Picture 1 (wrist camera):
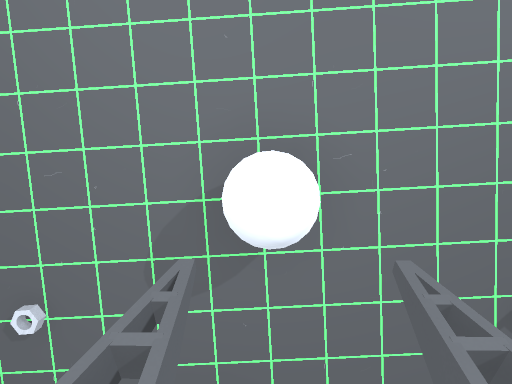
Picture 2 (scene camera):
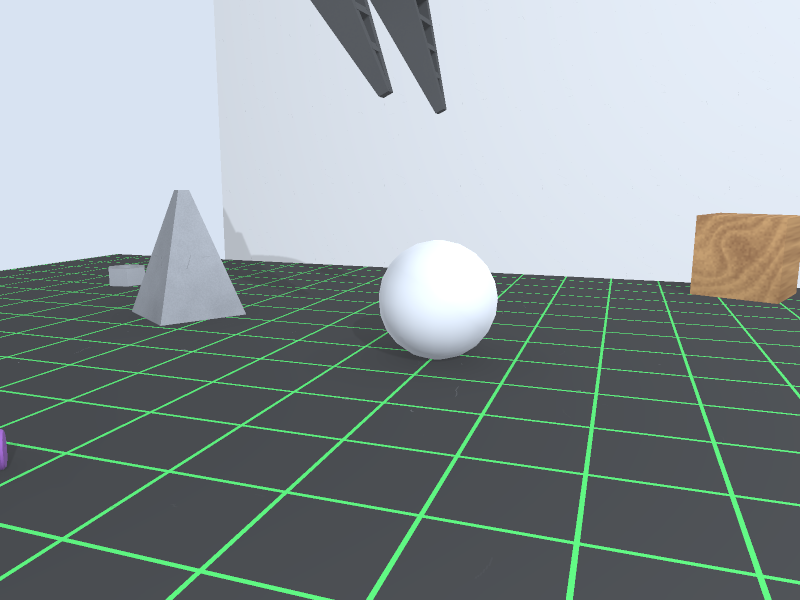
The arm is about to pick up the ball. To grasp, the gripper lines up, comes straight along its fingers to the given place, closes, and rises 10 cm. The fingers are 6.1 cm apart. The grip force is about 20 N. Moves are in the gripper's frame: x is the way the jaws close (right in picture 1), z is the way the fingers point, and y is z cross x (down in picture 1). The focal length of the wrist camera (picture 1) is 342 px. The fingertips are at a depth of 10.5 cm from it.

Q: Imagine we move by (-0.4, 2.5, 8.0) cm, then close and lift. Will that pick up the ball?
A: Yes

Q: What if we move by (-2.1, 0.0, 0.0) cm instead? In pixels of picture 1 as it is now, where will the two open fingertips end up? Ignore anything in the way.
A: (129, 263) and (326, 265)

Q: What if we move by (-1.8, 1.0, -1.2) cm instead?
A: (132, 317) and (339, 319)
